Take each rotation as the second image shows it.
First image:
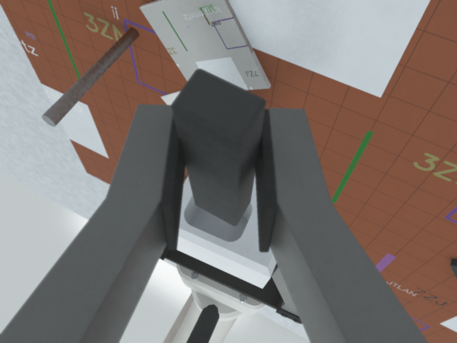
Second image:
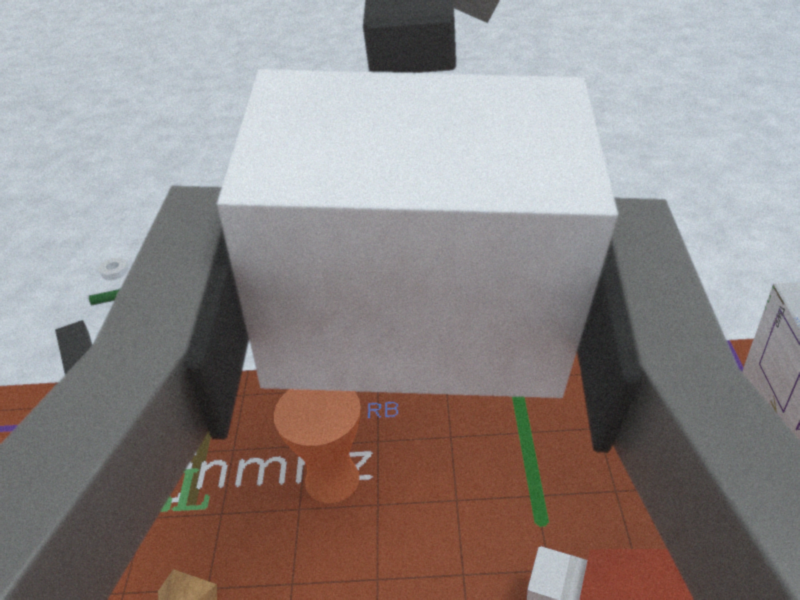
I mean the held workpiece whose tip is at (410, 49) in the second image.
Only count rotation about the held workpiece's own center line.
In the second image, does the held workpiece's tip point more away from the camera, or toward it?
Toward

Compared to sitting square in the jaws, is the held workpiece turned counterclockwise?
Yes

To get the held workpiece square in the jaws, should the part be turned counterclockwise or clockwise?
Clockwise

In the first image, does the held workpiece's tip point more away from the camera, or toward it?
Away
